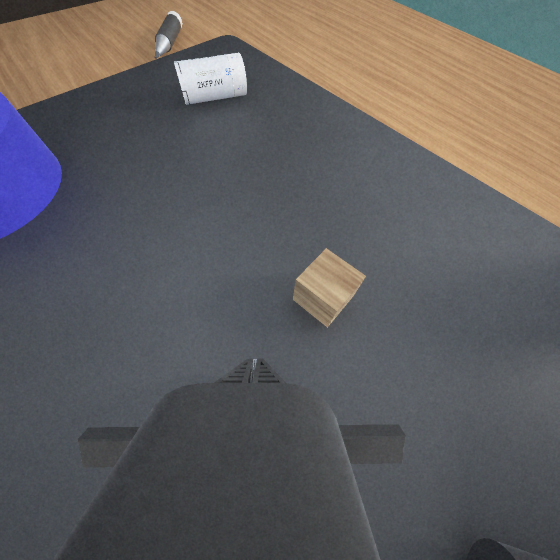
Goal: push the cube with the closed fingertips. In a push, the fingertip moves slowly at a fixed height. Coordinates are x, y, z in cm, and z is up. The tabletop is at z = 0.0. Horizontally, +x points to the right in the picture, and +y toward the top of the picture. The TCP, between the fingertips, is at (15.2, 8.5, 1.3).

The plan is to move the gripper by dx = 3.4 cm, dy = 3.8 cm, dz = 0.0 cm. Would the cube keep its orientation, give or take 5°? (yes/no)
yes
